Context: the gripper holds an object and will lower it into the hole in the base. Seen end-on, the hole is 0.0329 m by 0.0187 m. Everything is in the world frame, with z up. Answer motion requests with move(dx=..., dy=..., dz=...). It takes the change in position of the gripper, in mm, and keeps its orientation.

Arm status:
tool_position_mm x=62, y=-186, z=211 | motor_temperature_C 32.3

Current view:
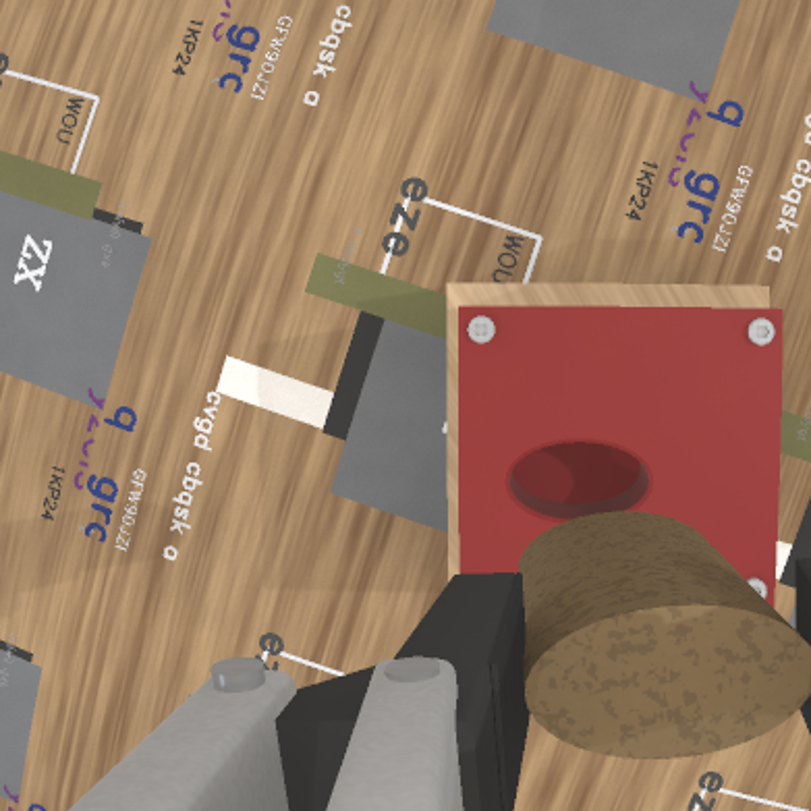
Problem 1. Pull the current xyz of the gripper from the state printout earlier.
x=62, y=-186, z=211
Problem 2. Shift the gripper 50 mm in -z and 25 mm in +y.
move(dx=0, dy=25, dz=-50)
